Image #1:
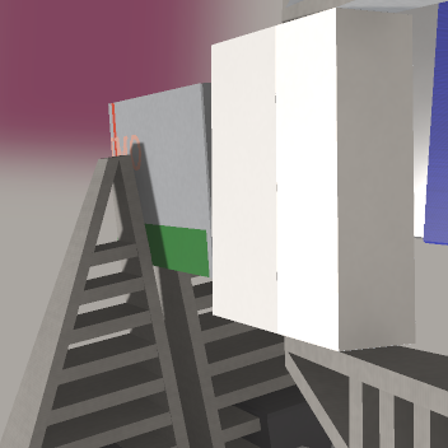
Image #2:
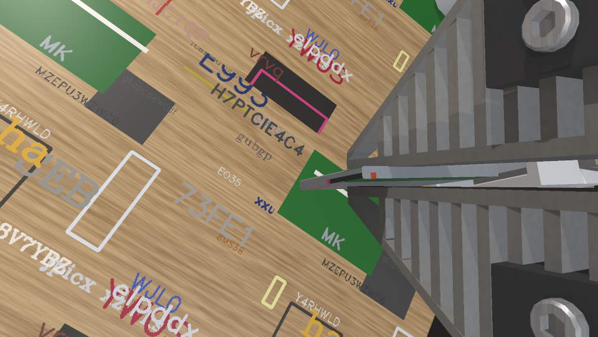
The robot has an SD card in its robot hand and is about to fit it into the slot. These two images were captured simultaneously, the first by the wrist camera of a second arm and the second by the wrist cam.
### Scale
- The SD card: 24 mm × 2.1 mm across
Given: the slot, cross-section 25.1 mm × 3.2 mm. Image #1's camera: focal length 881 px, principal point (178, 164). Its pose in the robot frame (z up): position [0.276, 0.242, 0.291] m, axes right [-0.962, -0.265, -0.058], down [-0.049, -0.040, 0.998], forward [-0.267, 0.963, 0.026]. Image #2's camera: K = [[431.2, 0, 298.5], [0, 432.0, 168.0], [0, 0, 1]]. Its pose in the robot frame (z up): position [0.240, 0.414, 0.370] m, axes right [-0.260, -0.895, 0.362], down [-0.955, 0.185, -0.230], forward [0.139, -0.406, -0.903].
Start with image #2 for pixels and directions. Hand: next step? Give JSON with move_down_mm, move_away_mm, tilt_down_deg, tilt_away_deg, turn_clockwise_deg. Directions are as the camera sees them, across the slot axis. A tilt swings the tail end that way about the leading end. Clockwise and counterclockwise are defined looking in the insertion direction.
{"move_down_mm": 0.0, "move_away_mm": 0.1, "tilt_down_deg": 0, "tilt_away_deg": 0, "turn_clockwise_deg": -4}
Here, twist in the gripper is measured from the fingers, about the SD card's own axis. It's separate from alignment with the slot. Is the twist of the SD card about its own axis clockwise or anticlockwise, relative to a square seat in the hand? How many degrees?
anticlockwise, 5.5°
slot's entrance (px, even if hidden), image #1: (244, 179)
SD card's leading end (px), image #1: (215, 180)
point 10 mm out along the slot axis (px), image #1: (205, 179)
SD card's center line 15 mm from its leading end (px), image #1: (164, 180)
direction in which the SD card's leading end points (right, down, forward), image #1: [0.43, -0.02, -0.90]
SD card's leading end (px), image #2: (452, 177)
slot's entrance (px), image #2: (476, 177)
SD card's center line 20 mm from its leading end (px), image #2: (378, 178)
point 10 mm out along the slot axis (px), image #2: (443, 177)
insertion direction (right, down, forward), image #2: [0.90, 0.00, 0.43]
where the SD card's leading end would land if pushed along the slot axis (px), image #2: (476, 177)
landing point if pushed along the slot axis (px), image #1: (244, 180)
